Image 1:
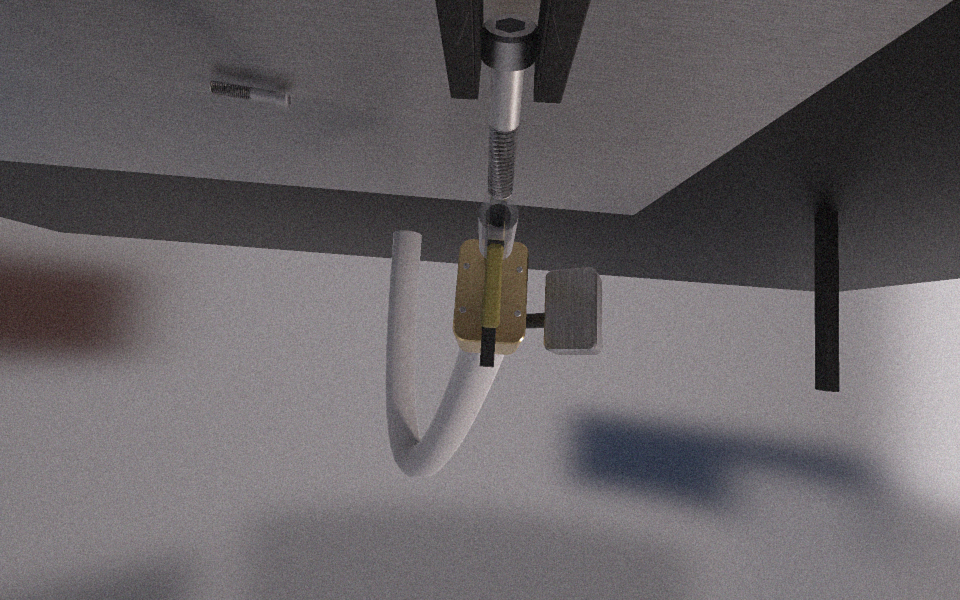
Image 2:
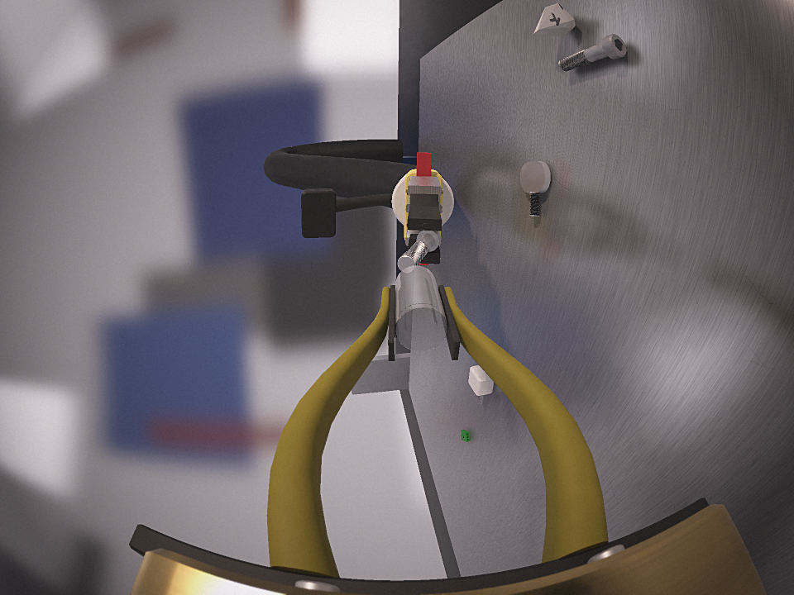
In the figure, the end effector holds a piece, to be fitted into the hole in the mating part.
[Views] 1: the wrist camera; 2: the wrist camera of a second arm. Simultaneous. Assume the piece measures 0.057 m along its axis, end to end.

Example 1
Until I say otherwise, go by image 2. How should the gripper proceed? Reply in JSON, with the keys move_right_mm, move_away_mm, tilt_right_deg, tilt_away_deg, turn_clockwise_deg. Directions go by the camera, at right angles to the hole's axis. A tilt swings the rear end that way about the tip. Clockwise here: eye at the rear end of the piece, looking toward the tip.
{"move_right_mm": 3.7, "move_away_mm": 0.2, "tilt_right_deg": -18, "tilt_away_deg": -3, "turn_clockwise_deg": 0}
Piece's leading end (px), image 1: (500, 191)
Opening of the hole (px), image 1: (498, 213)
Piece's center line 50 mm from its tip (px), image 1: (508, 54)
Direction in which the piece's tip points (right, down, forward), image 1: [-0.01, 0.55, 0.84]
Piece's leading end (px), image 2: (406, 264)
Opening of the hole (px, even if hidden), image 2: (415, 284)
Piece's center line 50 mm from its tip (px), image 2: (427, 240)
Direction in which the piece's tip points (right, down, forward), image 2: [-0.32, 0.41, -0.85]
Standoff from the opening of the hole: 25.9 mm
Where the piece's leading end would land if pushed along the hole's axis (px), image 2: (407, 284)
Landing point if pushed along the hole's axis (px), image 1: (497, 221)
